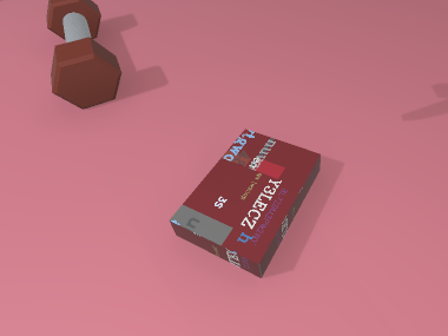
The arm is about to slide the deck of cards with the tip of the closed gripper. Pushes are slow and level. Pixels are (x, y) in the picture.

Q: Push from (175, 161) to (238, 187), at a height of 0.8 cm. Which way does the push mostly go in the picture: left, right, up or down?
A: right

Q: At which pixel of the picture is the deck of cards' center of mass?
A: (252, 192)

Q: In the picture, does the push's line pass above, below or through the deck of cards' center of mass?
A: Through it

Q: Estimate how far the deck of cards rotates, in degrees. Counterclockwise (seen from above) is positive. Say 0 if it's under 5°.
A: 0
